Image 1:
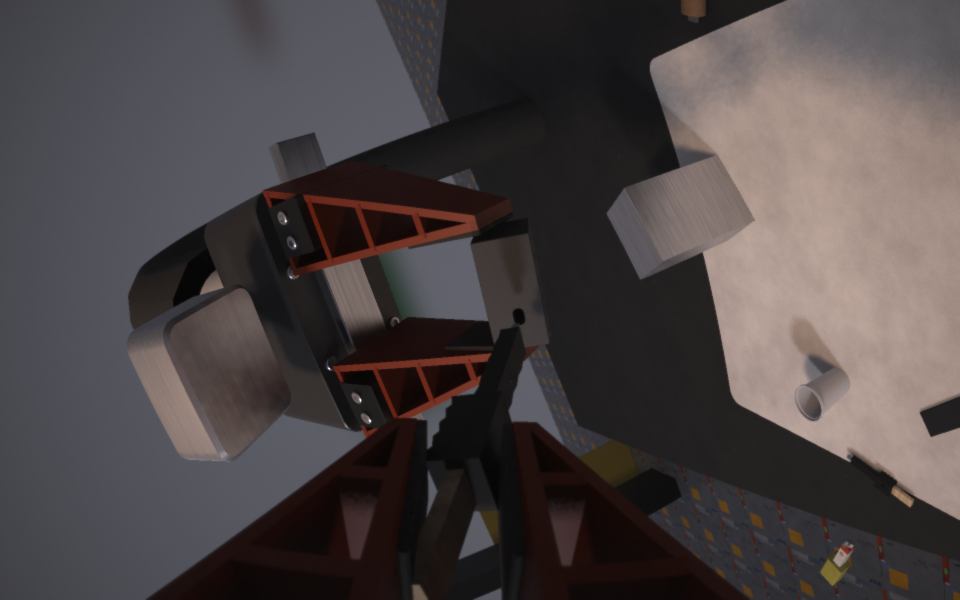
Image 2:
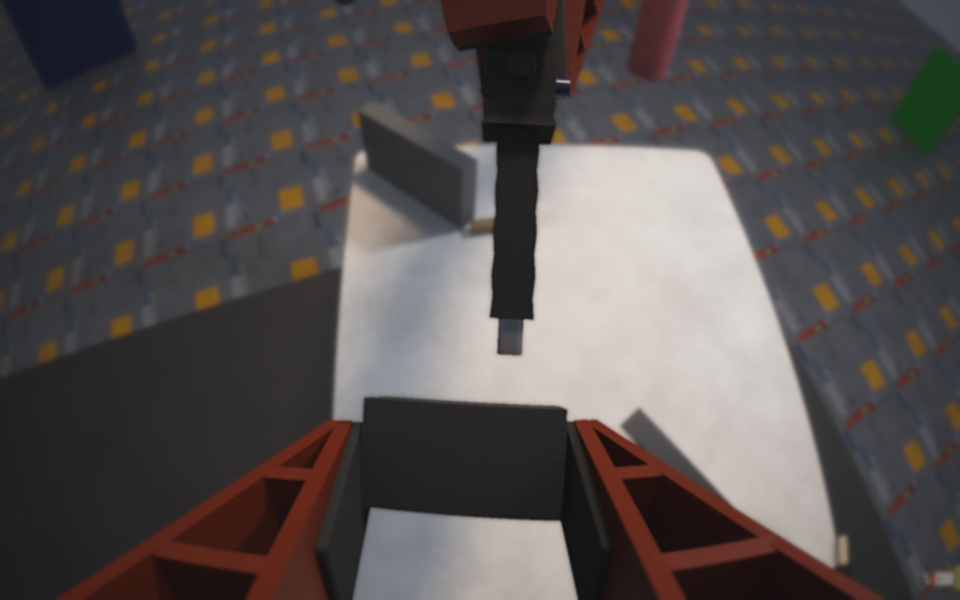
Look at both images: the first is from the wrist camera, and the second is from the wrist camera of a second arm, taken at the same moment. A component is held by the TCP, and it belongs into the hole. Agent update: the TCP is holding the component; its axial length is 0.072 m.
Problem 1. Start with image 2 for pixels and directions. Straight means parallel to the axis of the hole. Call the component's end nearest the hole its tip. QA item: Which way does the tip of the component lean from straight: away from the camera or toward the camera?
The tip leans 7° away from the camera.
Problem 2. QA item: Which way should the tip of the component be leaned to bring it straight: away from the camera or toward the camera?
The tip should be leaned 7° toward the camera.
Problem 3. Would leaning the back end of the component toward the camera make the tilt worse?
Yes
